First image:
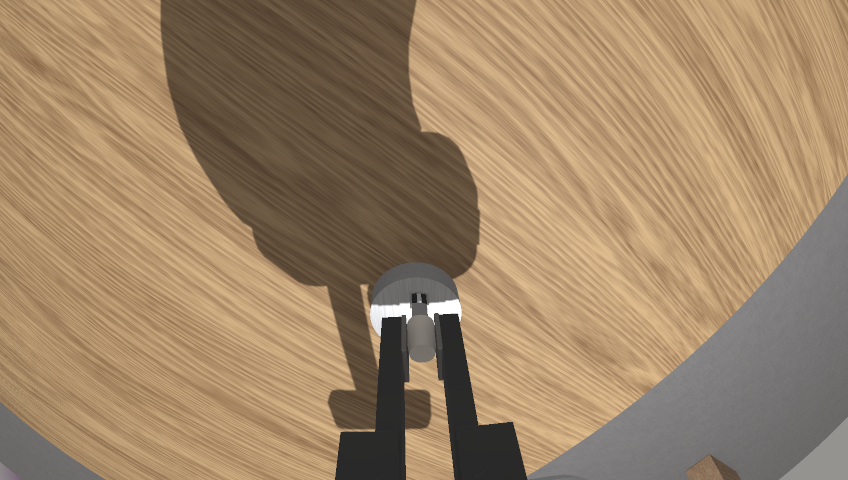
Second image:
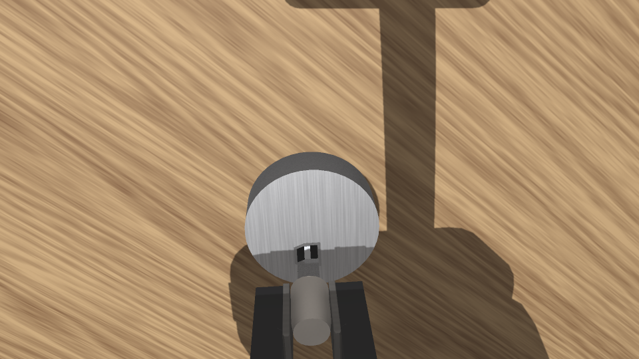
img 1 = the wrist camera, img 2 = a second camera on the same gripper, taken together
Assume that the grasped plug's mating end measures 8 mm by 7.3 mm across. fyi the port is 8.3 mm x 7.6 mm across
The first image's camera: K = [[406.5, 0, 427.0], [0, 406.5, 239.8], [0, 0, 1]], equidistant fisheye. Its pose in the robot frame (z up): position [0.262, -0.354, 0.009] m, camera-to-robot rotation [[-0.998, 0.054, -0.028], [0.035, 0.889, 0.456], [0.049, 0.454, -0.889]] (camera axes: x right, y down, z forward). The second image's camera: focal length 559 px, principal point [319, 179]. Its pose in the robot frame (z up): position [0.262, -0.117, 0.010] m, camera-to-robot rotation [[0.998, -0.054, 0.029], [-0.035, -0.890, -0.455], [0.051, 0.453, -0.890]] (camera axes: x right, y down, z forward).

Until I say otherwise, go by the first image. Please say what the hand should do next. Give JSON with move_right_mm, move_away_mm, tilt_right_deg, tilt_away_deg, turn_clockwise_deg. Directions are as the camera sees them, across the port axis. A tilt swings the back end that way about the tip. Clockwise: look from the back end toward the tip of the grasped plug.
{"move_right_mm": 0.0, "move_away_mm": 0.0, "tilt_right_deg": 0, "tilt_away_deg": 0, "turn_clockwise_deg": 0}
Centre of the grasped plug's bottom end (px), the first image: [419, 308]
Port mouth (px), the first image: [419, 299]
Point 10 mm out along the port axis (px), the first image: [419, 311]
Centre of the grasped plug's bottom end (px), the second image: [308, 267]
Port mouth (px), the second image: [307, 255]
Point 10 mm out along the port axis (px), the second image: [308, 271]
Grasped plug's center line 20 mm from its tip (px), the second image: [310, 305]
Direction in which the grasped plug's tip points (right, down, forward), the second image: [-0.05, -0.45, 0.89]
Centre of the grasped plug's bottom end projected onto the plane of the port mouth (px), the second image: [307, 255]
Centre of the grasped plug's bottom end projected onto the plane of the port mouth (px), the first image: [419, 299]
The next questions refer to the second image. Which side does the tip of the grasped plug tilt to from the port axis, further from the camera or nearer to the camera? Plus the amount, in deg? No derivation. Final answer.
0 degrees
